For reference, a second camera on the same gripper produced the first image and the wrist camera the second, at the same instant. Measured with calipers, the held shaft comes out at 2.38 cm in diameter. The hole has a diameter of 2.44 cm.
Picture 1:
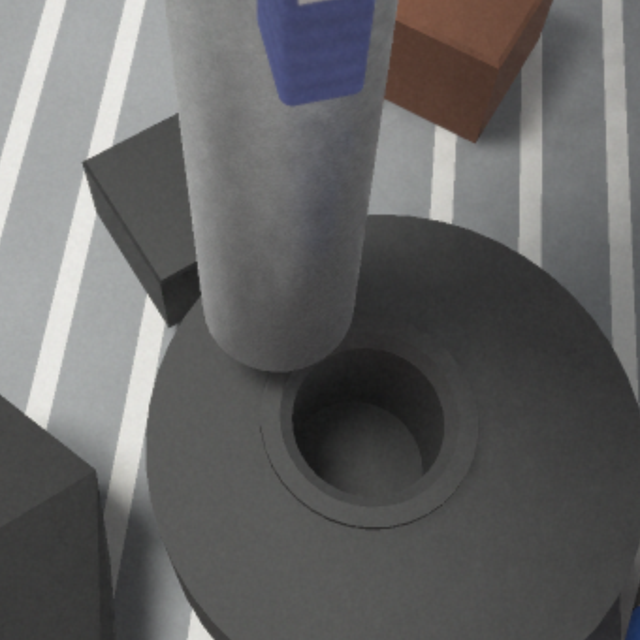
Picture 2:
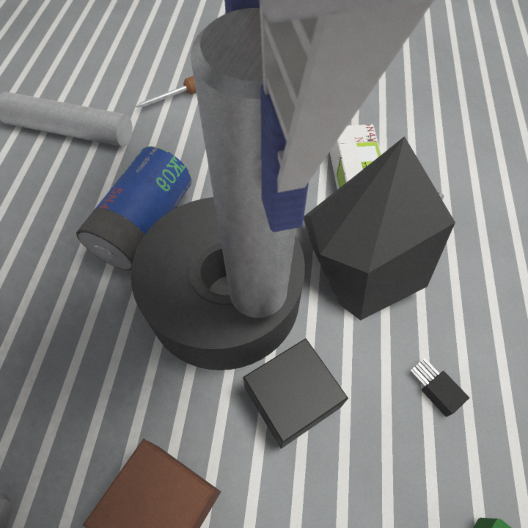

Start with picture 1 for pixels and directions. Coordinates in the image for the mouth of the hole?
[369, 416]
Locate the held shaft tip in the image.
[278, 306]
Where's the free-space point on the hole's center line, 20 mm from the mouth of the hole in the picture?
[381, 372]
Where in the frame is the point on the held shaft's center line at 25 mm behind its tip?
[279, 228]
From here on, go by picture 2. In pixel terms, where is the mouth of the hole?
[226, 268]
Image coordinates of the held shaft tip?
[258, 292]
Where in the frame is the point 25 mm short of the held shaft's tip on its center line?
[258, 265]
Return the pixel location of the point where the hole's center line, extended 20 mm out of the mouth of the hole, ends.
[223, 245]
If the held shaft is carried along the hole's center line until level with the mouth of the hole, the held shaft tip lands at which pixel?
[258, 300]
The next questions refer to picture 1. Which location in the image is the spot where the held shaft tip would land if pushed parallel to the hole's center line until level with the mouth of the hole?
[277, 324]
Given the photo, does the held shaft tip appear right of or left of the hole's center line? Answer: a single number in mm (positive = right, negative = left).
-16.6
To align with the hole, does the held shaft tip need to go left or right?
right
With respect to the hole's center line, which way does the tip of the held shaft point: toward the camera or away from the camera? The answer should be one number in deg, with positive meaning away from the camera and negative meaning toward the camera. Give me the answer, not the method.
-2.5
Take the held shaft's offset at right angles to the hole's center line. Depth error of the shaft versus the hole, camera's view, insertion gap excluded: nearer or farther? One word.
farther
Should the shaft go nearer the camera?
Yes
